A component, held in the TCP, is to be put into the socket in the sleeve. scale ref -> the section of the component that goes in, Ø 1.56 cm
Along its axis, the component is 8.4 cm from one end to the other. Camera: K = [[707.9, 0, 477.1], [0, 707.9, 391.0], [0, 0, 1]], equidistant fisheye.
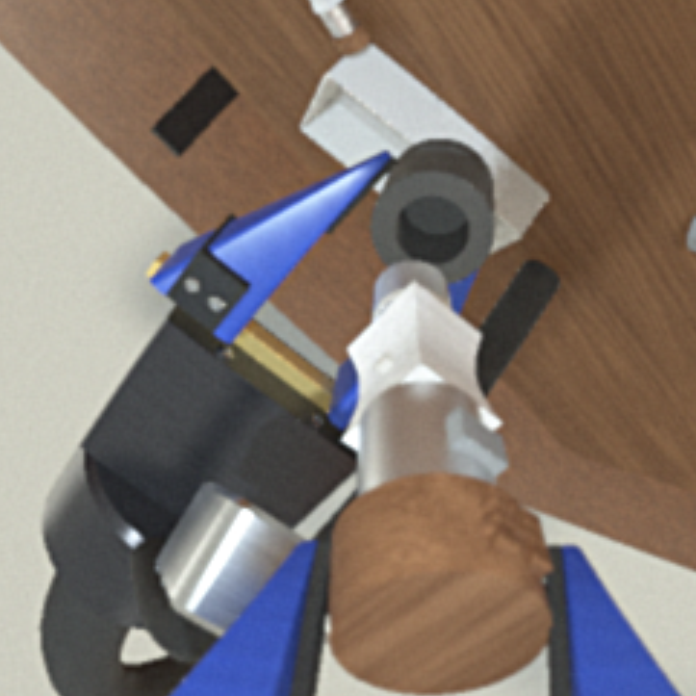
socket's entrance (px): [432, 230]
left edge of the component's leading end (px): [375, 288]
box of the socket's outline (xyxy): [394, 195, 469, 264]
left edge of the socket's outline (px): [395, 223]
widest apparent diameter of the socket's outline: 75 px
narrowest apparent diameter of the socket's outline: 69 px
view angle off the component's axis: 28°
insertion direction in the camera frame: [0.02, -0.57, 0.82]
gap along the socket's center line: 24 mm
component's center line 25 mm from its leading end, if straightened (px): [397, 356]
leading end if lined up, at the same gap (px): [423, 274]
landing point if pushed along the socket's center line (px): [420, 247]
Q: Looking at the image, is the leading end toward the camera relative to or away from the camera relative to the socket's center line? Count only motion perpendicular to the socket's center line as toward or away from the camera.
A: away
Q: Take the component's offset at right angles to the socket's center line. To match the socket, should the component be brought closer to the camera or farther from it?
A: Closer
